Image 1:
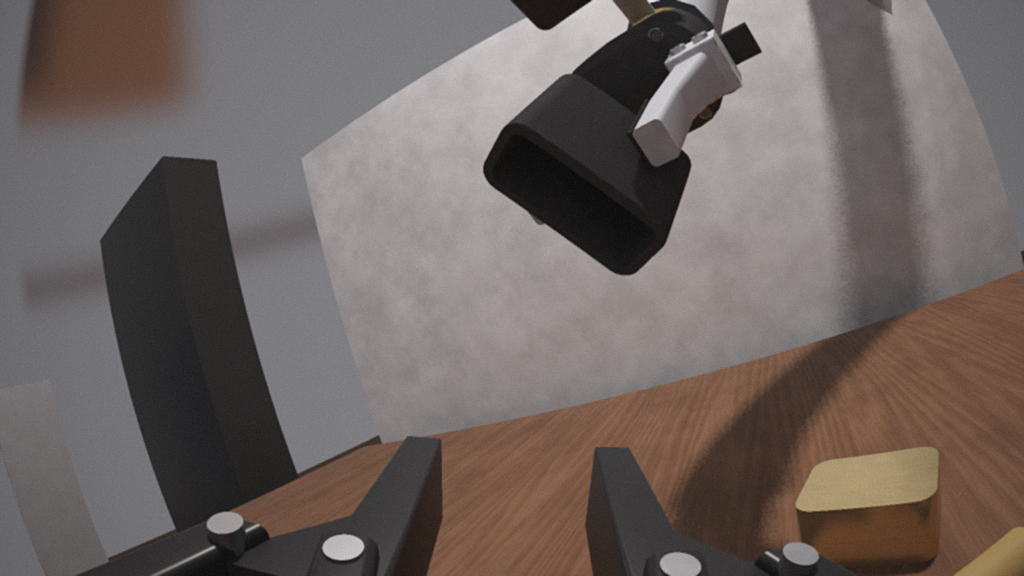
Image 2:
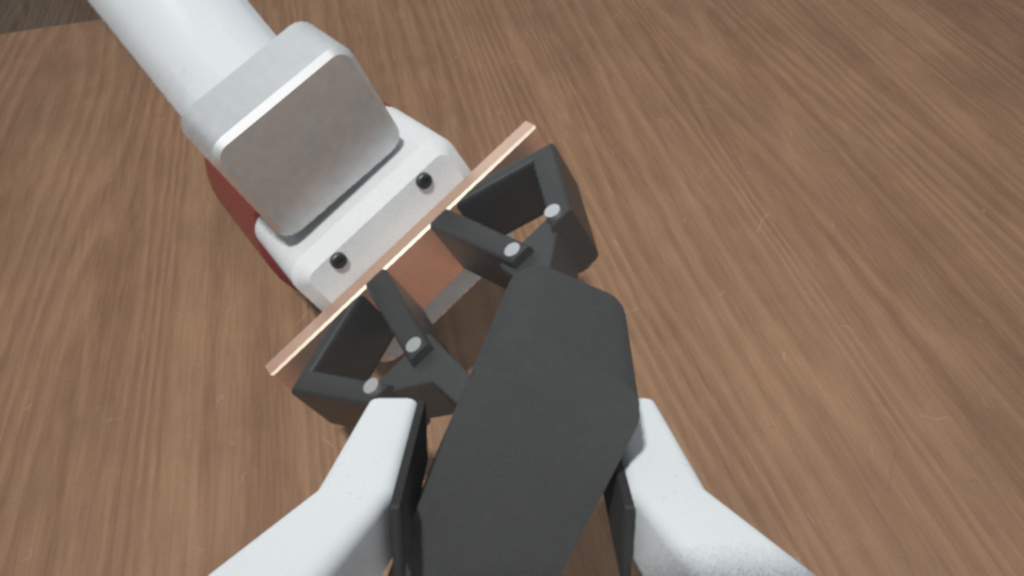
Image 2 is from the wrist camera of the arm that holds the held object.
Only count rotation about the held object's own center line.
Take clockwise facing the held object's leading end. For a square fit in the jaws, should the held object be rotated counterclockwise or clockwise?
clockwise
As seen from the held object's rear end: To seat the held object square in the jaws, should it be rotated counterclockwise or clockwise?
counterclockwise
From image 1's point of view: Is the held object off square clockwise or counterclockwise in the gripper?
counterclockwise
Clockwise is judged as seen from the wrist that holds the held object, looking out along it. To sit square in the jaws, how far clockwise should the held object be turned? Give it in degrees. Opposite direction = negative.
-22
